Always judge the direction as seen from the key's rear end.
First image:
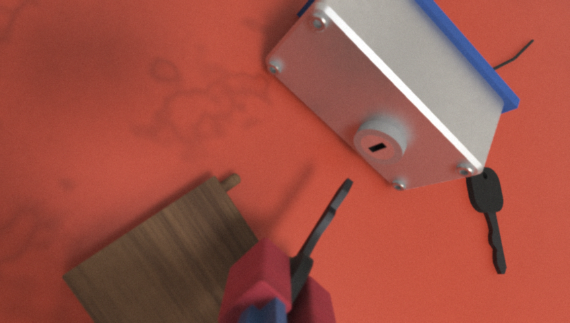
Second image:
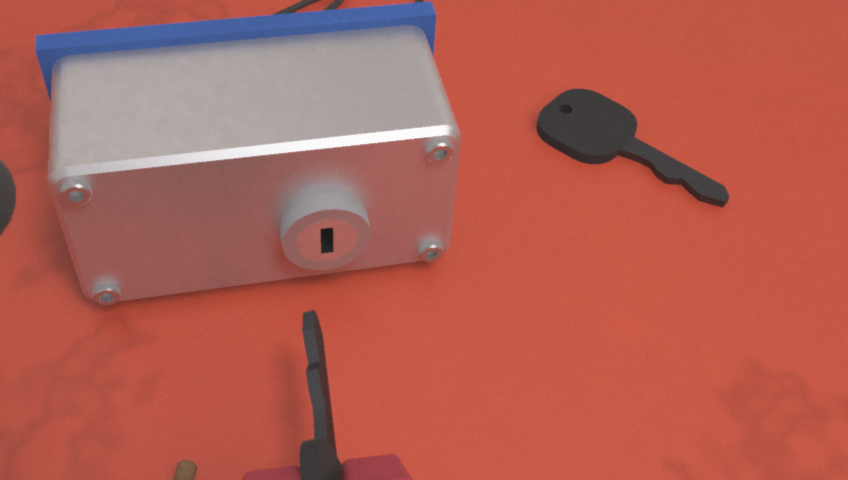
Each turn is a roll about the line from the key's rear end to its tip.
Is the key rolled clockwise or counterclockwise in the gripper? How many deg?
Counterclockwise, 14.8°

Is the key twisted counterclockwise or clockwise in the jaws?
Counterclockwise

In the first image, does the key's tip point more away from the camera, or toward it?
Away
